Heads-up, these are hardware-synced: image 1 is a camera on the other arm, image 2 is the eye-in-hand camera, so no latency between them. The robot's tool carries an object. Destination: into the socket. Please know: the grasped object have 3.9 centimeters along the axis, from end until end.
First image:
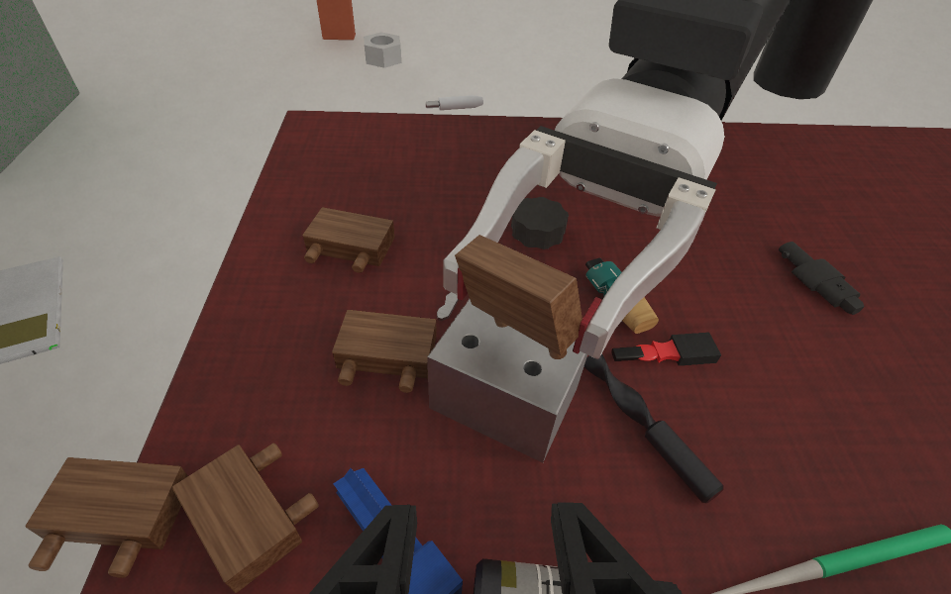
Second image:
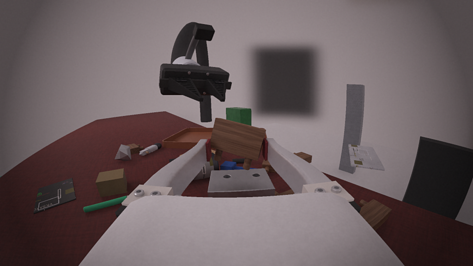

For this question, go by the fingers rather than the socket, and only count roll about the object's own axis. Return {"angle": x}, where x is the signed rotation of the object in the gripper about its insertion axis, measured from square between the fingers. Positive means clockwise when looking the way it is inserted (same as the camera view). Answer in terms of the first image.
{"angle": 14}

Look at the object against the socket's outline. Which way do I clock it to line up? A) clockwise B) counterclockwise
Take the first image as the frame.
B

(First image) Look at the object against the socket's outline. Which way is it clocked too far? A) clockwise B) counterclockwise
A

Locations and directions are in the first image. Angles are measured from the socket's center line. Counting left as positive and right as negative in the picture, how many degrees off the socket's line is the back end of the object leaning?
16°

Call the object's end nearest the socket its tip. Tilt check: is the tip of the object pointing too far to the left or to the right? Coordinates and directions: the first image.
right

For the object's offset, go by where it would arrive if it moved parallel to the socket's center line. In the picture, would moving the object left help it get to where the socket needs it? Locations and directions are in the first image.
Yes

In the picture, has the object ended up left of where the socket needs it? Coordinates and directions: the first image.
No
